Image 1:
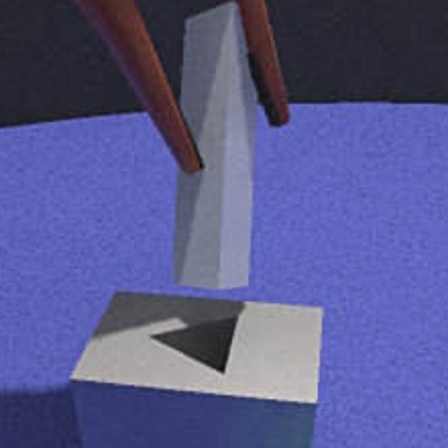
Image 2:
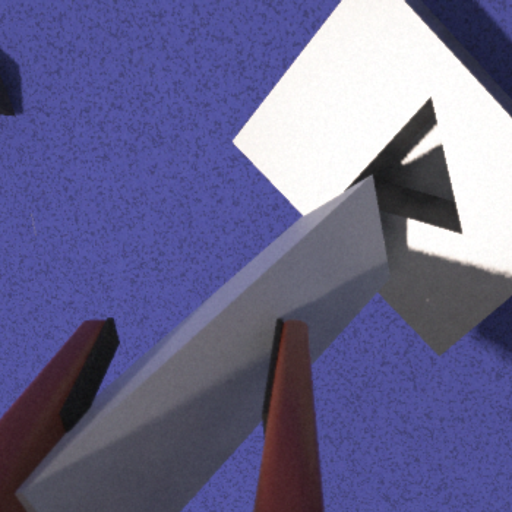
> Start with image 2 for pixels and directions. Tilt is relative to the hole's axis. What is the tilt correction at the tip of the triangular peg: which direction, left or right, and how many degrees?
Left, 16.9°
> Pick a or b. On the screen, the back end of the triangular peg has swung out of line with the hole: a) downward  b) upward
a
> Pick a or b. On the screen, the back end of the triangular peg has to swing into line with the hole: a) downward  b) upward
b
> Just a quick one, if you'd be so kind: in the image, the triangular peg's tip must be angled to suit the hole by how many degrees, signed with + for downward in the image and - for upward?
+20.8°
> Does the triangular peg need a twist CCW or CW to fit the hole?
It needs a 14.3° twist CCW.
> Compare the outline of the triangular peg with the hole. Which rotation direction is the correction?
Counterclockwise
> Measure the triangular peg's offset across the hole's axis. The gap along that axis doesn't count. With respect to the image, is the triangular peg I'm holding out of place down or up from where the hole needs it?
down
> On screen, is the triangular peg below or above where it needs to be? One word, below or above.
below
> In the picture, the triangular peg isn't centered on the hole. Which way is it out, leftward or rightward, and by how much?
Leftward, 12 mm
